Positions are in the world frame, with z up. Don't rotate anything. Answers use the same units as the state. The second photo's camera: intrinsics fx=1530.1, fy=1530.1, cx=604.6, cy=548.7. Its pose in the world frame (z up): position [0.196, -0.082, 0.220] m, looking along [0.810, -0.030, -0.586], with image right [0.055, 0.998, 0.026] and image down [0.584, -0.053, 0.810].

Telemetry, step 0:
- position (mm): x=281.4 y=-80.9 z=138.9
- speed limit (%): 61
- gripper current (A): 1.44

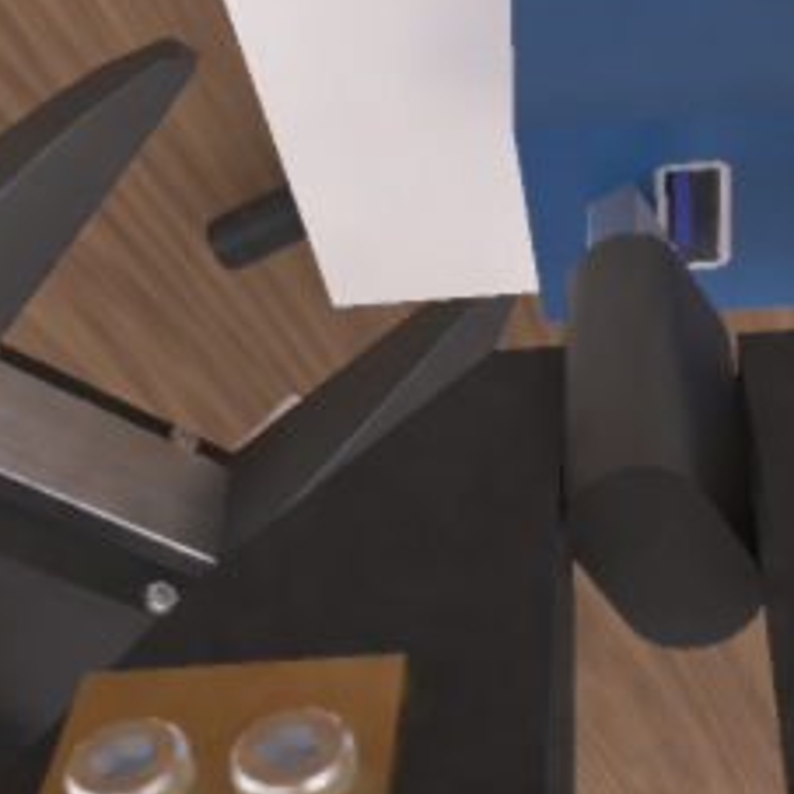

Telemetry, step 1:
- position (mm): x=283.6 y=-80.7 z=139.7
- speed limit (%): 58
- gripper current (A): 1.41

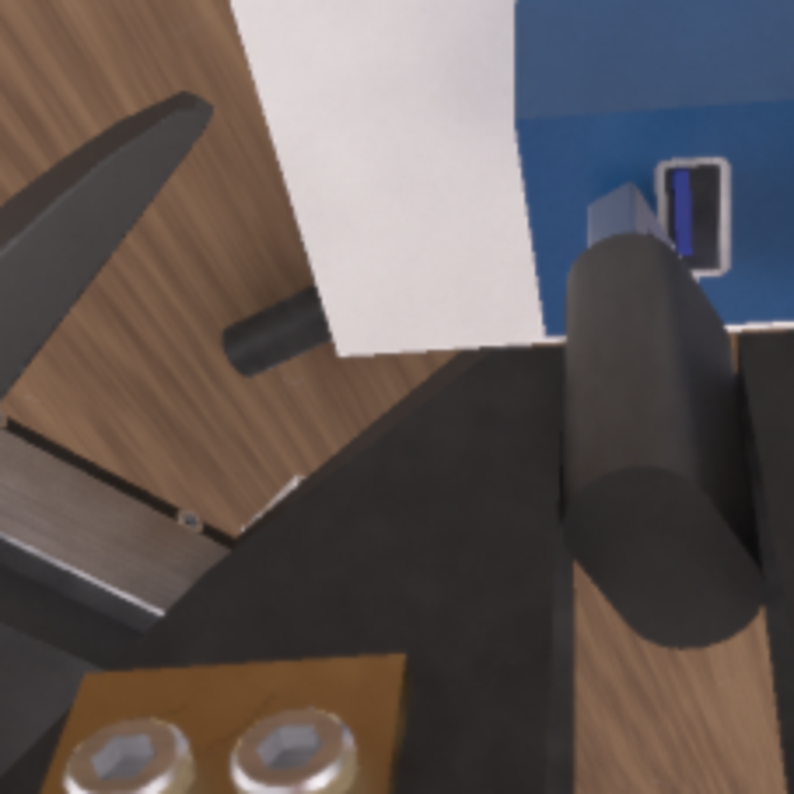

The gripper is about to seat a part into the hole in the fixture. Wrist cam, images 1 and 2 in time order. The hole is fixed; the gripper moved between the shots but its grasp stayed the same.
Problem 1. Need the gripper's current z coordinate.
139.7 mm
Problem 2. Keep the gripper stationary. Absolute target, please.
x=283.6 y=-80.7 z=139.7
